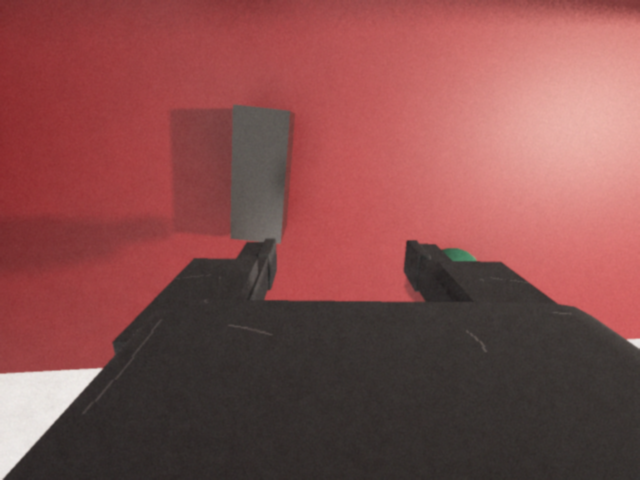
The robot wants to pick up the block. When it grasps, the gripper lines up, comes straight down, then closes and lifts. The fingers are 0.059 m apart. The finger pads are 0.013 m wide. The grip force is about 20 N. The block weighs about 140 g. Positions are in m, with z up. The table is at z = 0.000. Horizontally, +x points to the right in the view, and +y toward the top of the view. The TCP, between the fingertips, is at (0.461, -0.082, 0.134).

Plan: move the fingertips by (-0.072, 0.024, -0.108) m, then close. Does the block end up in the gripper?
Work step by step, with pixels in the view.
Open fingertips: (197, 171) and (276, 172)
Their height above the table: 0.027 m
Way in: a finger hits the block at (279, 165).
Answer: No.

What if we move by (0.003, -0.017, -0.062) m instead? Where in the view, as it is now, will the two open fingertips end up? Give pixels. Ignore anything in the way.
(294, 244) and (384, 245)

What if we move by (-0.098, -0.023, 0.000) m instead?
(76, 299) and (198, 300)

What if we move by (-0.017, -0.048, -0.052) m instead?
(263, 293) and (353, 294)

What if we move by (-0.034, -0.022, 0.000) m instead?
(208, 296) and (330, 297)

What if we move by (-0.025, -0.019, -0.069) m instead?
(253, 243) and (340, 244)

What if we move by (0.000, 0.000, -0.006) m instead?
(278, 250) and (401, 251)

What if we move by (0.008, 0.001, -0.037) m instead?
(298, 229) and (402, 230)
